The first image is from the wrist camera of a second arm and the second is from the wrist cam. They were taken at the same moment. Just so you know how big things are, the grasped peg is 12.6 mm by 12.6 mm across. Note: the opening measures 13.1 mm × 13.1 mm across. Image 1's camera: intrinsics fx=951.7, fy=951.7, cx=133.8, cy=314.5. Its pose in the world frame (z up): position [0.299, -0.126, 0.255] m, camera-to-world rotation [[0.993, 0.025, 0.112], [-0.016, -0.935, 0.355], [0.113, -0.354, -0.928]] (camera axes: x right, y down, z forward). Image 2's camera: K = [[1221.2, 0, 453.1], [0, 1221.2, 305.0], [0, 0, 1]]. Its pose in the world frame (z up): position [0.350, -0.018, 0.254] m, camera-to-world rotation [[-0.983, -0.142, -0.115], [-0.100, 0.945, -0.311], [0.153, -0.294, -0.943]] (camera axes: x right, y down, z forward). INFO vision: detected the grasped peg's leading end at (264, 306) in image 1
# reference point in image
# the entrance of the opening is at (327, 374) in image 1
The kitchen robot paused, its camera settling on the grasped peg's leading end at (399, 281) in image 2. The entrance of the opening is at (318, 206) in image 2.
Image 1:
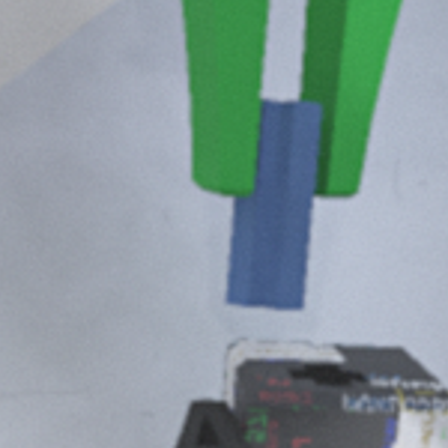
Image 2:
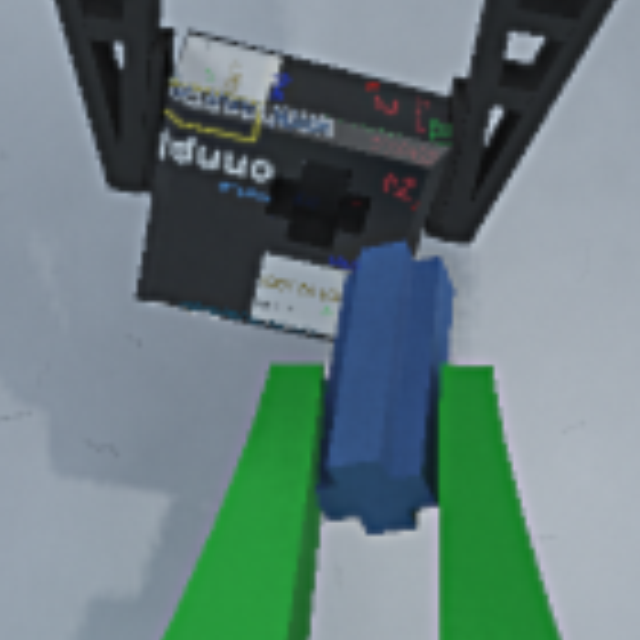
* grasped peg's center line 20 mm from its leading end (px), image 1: (275, 186)
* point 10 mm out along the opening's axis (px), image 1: (333, 318)
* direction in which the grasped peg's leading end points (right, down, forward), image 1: [-0.07, 0.99, 0.10]
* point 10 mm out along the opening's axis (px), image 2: (311, 250)
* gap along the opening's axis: 1.14 cm
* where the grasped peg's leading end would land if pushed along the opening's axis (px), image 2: (402, 229)
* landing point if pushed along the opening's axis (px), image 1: (259, 370)
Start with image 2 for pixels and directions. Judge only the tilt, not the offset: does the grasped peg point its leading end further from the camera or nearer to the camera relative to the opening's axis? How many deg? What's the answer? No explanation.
7° nearer
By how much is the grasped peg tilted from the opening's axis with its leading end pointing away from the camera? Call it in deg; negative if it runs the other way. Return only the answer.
-7
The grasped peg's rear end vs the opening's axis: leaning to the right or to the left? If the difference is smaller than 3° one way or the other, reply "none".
none
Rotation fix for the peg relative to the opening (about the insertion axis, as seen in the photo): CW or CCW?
CW
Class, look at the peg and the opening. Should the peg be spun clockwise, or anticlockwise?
clockwise
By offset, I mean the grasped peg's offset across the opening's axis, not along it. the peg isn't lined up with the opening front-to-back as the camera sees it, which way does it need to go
forward, toward the camera
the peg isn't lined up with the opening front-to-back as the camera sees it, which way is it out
back, away from the camera
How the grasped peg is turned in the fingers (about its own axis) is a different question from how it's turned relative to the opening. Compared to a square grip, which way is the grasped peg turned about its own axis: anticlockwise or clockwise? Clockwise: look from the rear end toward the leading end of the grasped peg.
anticlockwise
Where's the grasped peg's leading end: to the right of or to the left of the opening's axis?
right
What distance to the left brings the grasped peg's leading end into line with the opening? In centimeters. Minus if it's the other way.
1.14
